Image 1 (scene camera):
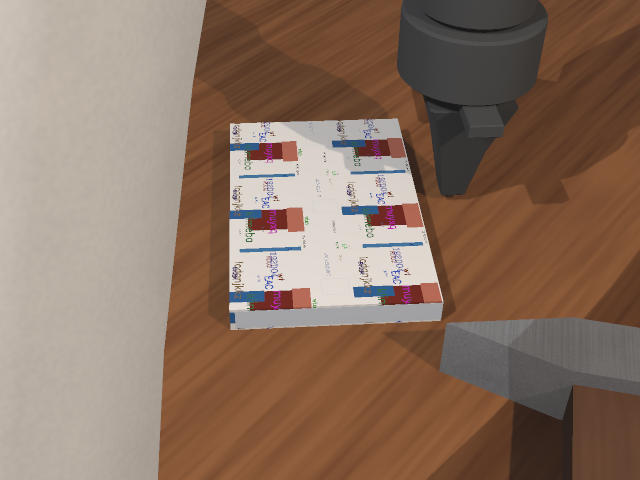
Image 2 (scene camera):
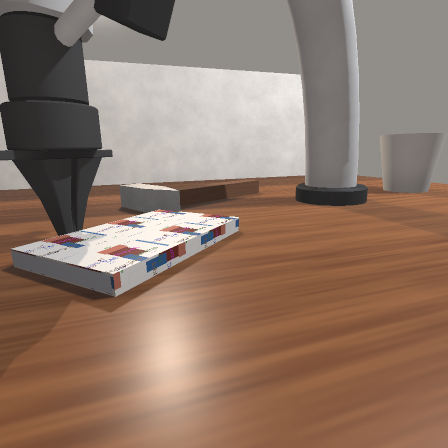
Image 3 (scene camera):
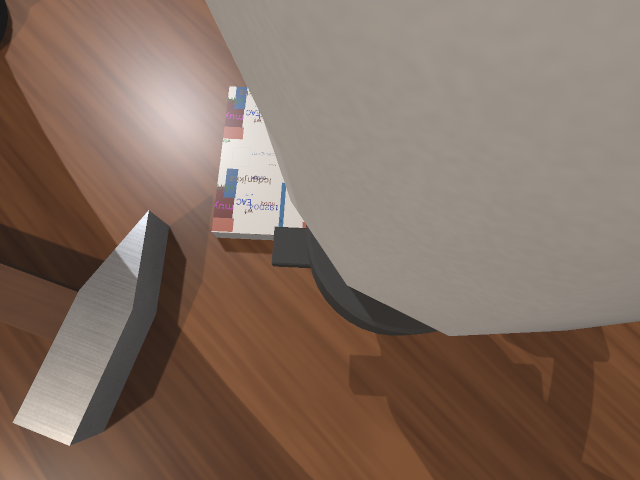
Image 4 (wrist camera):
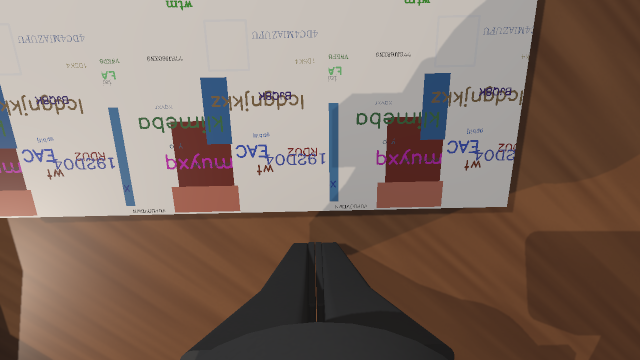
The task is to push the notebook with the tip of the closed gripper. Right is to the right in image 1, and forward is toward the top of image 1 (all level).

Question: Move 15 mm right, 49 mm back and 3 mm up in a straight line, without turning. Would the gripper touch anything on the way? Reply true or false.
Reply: false
